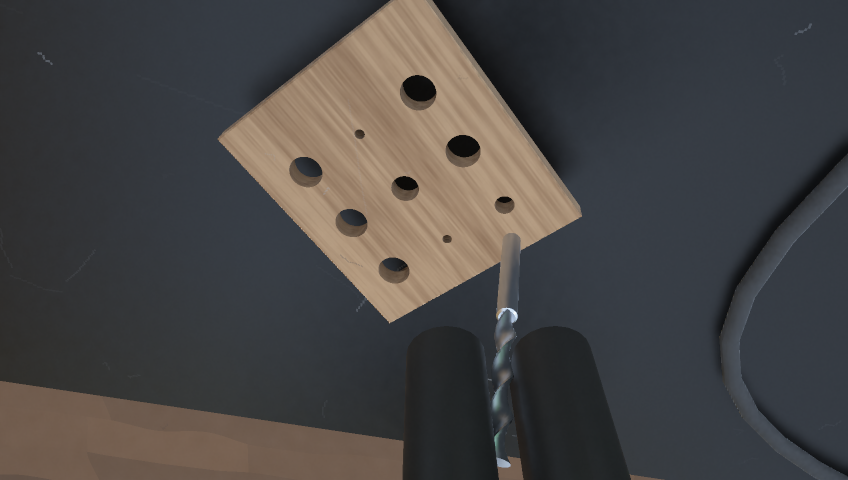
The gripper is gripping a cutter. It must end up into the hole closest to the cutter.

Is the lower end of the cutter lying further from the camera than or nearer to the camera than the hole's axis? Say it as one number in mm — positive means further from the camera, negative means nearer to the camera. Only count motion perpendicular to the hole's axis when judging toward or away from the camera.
1.7
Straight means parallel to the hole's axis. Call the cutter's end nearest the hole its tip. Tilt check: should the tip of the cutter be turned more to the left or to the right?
left
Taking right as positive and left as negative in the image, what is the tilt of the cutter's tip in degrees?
3°
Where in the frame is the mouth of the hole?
[504, 205]
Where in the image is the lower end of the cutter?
[511, 239]
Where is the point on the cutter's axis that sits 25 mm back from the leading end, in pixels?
[507, 305]
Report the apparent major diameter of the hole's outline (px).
20
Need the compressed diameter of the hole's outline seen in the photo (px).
17
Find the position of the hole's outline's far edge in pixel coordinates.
[504, 213]
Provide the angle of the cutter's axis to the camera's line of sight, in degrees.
31
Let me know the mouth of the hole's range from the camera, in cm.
17.2 cm
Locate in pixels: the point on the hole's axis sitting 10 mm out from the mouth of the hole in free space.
[504, 225]
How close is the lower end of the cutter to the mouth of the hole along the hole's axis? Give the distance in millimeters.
13.5 mm
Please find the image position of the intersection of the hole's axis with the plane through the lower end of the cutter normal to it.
[504, 233]
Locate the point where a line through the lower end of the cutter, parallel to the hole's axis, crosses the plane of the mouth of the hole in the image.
[511, 211]
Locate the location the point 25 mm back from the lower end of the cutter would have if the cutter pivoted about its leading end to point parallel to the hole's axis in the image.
[513, 305]
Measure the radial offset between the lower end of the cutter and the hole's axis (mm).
2.3
